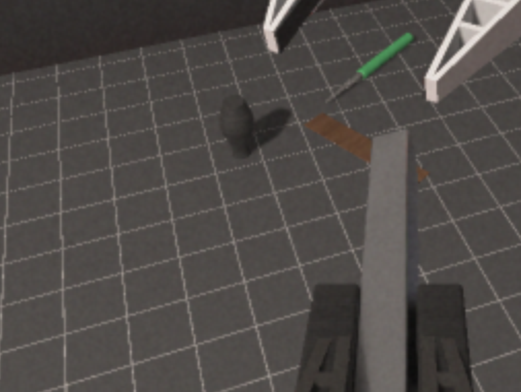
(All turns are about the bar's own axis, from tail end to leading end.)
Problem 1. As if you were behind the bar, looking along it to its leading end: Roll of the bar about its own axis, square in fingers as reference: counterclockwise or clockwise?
Counterclockwise
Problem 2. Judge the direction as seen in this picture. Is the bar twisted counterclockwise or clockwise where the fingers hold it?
Counterclockwise
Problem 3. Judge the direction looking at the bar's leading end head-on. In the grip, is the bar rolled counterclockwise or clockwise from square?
Clockwise
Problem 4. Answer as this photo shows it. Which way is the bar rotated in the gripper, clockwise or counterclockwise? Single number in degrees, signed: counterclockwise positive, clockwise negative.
16.5
